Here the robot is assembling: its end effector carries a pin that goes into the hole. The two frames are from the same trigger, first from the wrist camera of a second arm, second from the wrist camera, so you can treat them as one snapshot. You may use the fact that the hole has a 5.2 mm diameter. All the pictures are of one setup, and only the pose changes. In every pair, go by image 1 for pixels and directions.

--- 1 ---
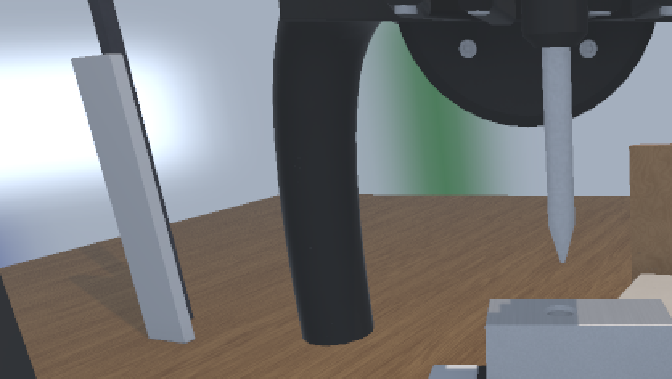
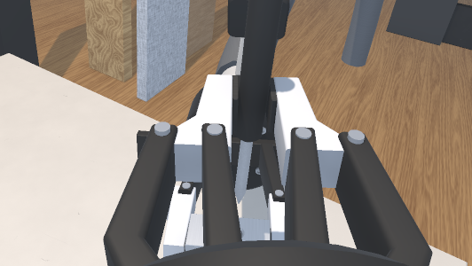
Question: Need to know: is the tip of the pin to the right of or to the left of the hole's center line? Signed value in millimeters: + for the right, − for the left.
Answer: 0.3

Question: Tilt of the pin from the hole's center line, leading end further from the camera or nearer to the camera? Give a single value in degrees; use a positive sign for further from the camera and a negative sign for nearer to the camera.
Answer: 0
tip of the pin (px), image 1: (562, 263)
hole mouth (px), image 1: (560, 310)
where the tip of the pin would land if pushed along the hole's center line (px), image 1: (561, 321)

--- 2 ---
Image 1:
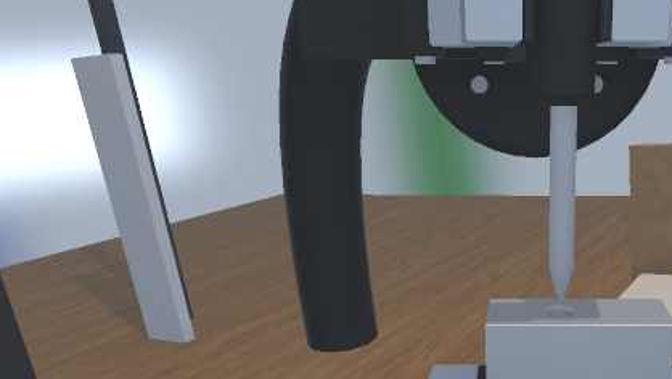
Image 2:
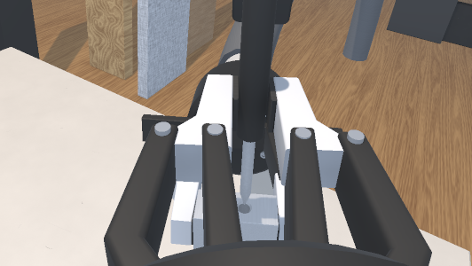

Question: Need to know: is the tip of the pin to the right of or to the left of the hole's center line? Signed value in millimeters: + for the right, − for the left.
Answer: 0.0

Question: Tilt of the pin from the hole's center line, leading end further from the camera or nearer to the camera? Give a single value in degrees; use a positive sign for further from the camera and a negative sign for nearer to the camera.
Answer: 0
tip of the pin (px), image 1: (560, 301)
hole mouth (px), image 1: (560, 310)
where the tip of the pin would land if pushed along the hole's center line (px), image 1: (560, 310)
